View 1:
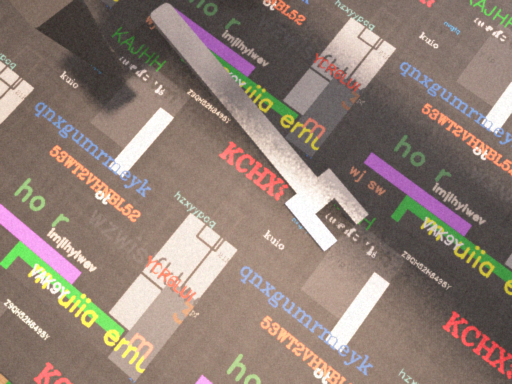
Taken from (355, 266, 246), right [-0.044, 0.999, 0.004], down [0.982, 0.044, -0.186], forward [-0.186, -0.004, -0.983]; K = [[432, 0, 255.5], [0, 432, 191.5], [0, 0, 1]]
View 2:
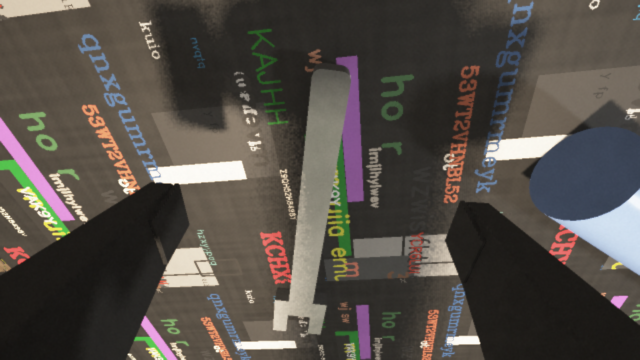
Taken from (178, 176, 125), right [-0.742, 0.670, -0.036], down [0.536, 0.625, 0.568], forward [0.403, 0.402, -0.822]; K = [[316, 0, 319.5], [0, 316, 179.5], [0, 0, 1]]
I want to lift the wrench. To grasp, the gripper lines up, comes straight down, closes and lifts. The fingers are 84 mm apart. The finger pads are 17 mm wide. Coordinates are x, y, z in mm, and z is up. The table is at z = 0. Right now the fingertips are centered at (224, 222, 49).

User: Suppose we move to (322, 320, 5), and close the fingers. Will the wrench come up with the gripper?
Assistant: Yes.

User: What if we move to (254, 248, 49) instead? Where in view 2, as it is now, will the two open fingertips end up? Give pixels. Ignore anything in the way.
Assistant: (196, 284) and (413, 297)

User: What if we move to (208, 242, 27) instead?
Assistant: (275, 177) and (496, 191)
